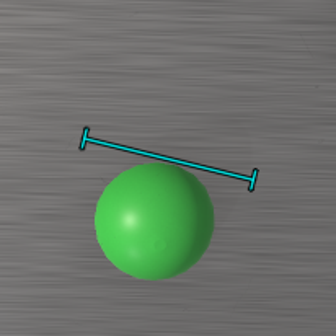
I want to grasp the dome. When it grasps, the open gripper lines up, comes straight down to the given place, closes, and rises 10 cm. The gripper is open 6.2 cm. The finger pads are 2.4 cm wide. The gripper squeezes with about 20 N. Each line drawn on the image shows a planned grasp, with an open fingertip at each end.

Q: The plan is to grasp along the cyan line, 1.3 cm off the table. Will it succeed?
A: No
